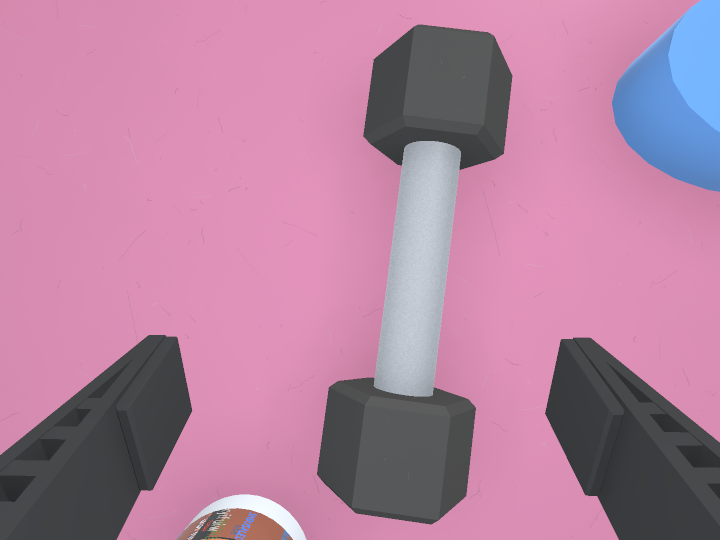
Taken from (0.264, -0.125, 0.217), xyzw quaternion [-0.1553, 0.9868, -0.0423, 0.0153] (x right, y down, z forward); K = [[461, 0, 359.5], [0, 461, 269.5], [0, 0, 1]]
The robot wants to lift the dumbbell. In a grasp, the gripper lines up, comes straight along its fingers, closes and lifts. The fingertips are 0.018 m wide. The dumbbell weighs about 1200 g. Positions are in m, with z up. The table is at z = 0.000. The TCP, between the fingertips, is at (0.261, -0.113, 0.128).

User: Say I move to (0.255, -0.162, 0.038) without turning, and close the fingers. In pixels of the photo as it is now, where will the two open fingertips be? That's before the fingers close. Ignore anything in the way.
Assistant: (331, 228) and (507, 229)

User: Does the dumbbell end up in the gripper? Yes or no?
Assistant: No

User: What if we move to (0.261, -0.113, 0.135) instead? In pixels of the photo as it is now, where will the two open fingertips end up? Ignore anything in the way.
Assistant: (171, 379) and (566, 382)

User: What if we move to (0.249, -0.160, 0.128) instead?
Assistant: (318, 165) and (672, 165)

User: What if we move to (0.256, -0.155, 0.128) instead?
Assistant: (279, 175) and (633, 175)

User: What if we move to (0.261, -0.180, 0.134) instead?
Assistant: (292, 37) and (663, 35)

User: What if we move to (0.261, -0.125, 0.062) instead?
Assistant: (274, 312) and (482, 314)

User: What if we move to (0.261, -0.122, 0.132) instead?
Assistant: (192, 333) and (573, 336)

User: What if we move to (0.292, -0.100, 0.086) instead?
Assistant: (124, 364) and (369, 366)

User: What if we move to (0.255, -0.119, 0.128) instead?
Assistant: (223, 357) and (589, 360)
